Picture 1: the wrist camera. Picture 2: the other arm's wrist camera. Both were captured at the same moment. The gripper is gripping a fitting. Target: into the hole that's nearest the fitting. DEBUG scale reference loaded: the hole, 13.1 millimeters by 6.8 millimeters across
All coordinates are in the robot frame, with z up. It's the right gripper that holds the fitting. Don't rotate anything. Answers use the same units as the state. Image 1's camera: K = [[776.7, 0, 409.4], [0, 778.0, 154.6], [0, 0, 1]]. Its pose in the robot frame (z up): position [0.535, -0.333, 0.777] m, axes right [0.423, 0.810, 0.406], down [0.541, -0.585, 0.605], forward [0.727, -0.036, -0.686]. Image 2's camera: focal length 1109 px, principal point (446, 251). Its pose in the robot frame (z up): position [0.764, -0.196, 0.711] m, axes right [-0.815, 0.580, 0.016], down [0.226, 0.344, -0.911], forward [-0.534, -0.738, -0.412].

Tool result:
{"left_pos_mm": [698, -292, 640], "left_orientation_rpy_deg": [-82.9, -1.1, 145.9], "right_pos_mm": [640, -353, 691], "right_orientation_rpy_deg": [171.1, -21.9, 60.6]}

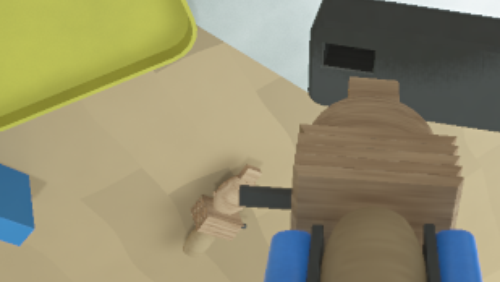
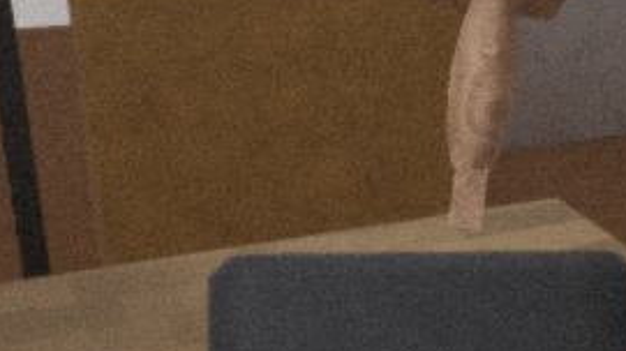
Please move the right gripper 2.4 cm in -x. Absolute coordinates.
[616, -353, 691]

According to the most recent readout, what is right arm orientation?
[171.1, -21.9, 60.6]
